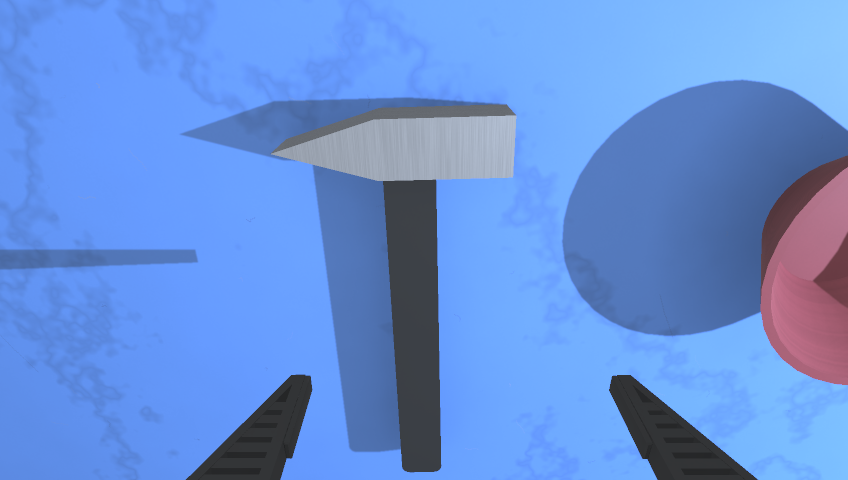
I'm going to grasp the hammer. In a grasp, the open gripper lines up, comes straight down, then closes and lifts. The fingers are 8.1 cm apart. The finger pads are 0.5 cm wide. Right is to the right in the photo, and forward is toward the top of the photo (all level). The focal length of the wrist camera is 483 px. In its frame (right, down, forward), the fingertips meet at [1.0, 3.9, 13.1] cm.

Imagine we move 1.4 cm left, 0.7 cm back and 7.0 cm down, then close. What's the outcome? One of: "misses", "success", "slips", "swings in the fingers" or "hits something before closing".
success
